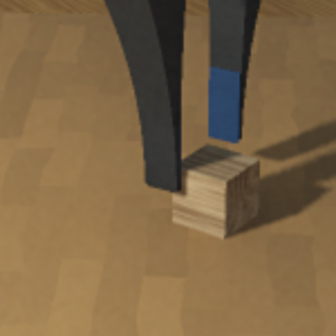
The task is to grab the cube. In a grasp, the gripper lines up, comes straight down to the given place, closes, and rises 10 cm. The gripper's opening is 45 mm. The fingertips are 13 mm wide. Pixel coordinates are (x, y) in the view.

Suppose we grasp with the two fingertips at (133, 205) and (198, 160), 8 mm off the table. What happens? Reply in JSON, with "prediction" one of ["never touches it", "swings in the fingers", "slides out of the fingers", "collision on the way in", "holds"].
{"prediction": "never touches it"}
